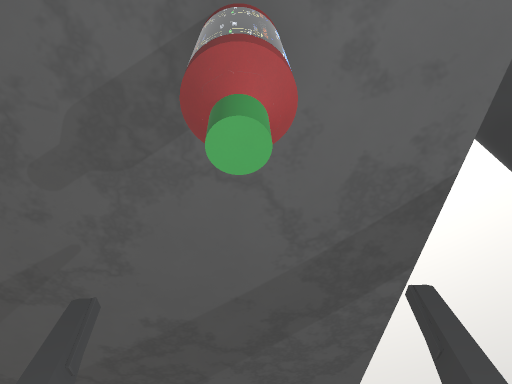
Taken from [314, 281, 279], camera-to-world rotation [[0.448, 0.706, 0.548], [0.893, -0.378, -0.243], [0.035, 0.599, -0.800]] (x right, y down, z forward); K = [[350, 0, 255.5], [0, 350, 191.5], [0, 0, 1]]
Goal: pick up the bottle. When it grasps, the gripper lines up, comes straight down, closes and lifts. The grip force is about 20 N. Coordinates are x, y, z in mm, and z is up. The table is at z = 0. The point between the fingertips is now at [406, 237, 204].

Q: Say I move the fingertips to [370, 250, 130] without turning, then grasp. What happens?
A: It's held firmly, and lifts cleanly.
